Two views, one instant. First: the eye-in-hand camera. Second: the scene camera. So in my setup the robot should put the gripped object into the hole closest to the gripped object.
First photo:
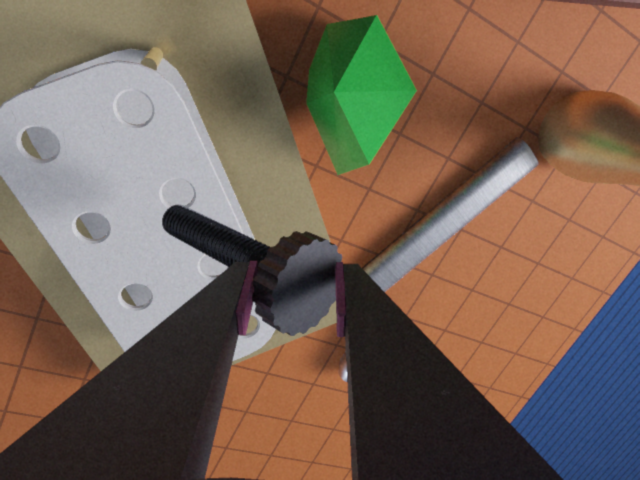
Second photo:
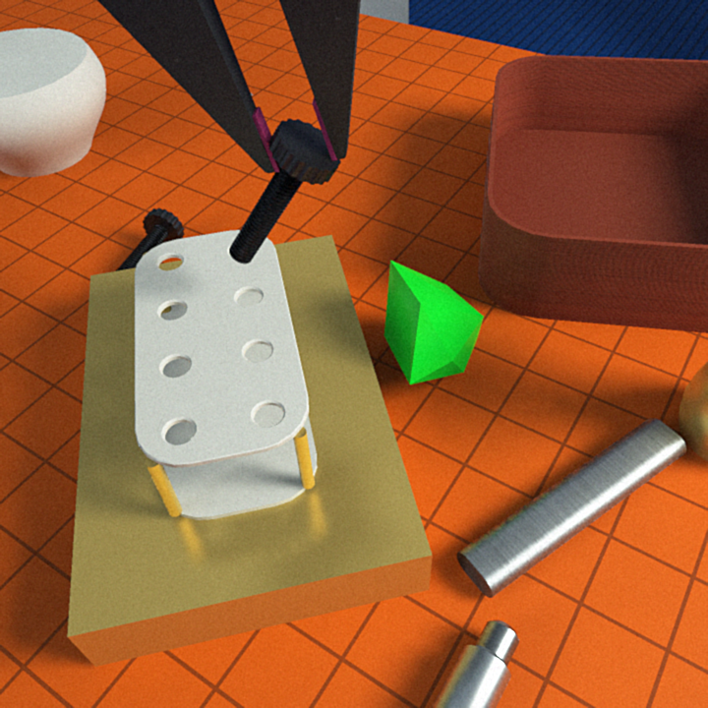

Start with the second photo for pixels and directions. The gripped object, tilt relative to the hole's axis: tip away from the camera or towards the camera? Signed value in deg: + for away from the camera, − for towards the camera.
12
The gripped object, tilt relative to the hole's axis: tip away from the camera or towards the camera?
Away
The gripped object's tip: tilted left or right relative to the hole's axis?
Left
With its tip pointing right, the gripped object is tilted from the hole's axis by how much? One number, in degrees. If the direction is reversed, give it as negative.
-31
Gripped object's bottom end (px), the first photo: [175, 219]
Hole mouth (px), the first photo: [177, 194]
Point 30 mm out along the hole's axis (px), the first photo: [174, 231]
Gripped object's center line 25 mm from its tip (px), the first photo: [225, 244]
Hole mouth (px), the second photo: [248, 296]
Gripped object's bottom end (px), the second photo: [240, 254]
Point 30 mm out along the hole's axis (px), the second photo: [236, 238]
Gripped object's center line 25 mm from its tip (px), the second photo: [267, 210]
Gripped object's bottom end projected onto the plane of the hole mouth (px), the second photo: [248, 295]
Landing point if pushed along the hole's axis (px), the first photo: [177, 193]
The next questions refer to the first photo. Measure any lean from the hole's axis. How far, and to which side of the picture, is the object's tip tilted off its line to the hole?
33° to the left
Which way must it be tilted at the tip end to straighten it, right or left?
right
